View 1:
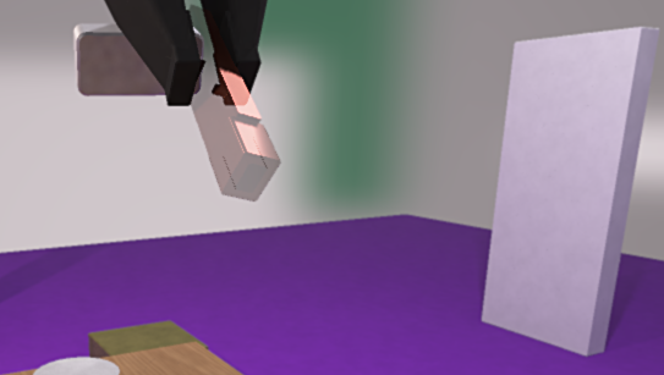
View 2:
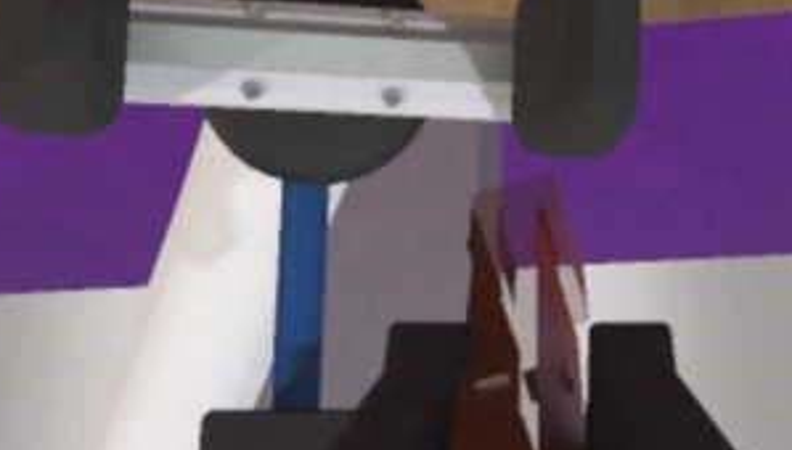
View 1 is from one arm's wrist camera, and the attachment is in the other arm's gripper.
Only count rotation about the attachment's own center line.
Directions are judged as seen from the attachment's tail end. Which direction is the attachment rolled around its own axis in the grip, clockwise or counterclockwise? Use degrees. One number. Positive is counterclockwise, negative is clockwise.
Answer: 17
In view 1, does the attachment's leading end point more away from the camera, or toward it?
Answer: Toward
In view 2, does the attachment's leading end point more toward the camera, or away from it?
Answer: Away
